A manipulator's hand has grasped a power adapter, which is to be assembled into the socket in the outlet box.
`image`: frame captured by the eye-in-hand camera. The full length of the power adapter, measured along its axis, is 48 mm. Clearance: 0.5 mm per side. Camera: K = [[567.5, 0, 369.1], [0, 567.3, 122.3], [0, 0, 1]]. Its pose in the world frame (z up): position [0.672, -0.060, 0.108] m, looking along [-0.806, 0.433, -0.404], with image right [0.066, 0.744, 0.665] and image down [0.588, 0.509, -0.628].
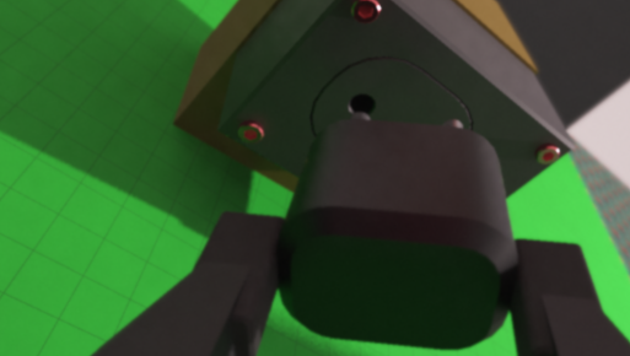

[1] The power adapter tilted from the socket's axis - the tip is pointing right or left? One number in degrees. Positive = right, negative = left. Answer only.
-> 8
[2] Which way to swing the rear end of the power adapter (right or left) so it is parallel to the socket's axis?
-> right
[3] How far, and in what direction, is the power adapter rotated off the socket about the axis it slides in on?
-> 40 degrees counterclockwise
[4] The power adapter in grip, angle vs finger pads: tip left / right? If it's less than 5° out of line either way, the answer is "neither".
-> neither
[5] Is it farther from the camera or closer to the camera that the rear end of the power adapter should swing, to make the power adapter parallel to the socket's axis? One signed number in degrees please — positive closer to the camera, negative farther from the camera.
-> -9
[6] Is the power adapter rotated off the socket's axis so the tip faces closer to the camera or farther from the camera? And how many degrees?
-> 9° farther
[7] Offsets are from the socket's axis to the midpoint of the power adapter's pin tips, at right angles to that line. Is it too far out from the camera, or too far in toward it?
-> Too far in toward the camera, 8.2 mm.
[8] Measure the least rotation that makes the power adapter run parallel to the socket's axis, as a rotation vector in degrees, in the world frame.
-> [0, -1, 12]
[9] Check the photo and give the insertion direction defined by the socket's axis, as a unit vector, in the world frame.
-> [-1.00, 0.00, 0.00]
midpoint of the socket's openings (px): (393, 126)
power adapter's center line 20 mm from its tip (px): (401, 178)
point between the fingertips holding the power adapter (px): (396, 247)
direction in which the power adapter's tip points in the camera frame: [0.09, -0.48, 0.87]
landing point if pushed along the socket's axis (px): (400, 95)
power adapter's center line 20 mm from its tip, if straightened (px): (419, 190)
